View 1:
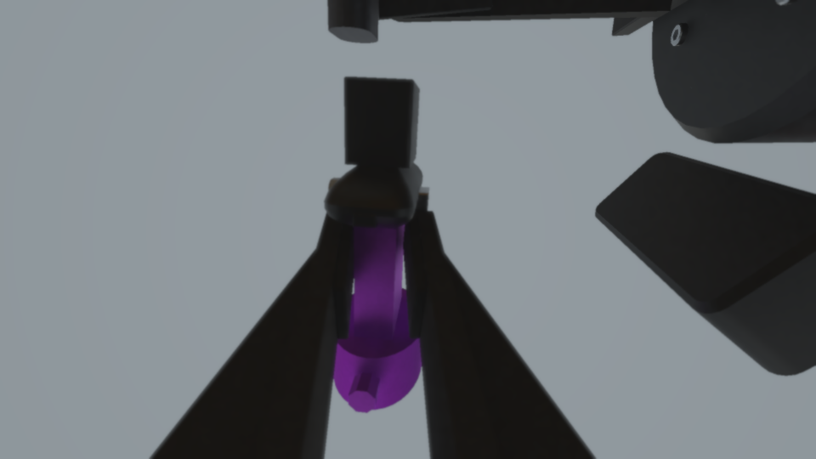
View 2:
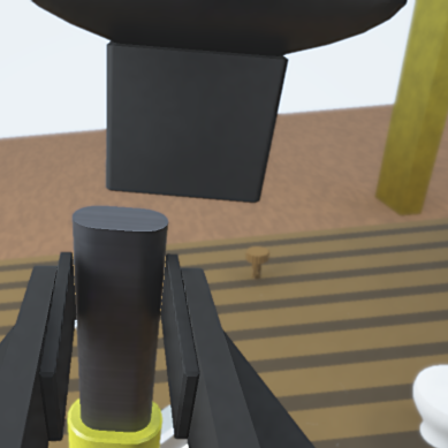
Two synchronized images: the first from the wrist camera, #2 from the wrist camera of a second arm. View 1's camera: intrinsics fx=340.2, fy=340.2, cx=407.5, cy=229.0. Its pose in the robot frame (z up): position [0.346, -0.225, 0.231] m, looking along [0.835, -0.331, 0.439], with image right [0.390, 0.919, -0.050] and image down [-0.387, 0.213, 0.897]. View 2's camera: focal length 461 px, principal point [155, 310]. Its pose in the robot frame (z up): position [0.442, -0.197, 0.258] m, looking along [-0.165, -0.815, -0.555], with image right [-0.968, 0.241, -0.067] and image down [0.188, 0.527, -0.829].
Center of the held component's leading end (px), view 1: [386, 82]
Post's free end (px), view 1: [354, 35]
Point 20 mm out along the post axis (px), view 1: [354, 119]
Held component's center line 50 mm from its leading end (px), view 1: [381, 278]
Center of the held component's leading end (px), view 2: [183, 180]
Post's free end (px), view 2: [120, 217]
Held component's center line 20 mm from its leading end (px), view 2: [198, 26]
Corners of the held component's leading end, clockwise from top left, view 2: [117, 159], [249, 171], [260, 204], [104, 191]
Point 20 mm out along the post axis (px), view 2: [123, 100]
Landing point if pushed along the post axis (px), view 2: [176, 247]
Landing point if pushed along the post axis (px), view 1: [387, 26]
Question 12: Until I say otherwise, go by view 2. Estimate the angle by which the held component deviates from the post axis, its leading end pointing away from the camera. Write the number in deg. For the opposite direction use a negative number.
0.0
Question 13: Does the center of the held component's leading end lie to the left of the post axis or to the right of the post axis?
Right
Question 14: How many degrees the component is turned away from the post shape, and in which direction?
1.7° clockwise
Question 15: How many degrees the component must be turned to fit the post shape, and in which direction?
1.7° counterclockwise
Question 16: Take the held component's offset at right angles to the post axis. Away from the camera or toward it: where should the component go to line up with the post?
Away from it
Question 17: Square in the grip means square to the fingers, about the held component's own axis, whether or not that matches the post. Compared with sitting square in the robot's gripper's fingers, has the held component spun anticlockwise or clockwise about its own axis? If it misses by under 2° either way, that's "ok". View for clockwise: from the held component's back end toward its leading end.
Anticlockwise
